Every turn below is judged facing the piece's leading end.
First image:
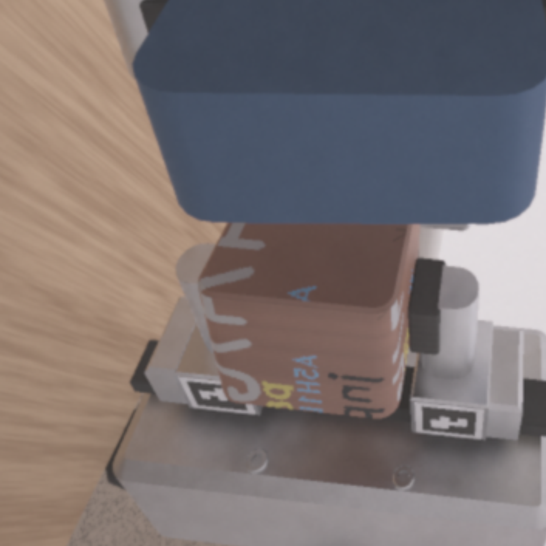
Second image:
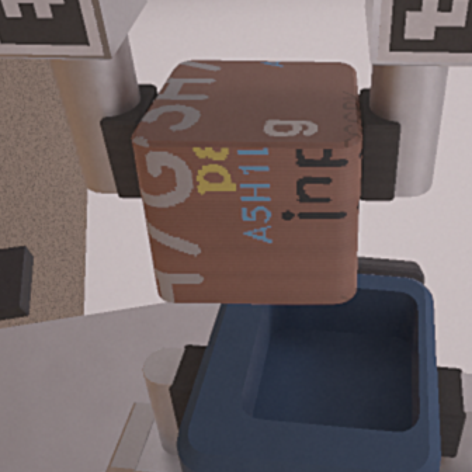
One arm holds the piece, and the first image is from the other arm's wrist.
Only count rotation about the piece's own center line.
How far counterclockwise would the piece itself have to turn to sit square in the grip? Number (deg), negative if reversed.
0
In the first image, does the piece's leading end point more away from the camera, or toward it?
toward
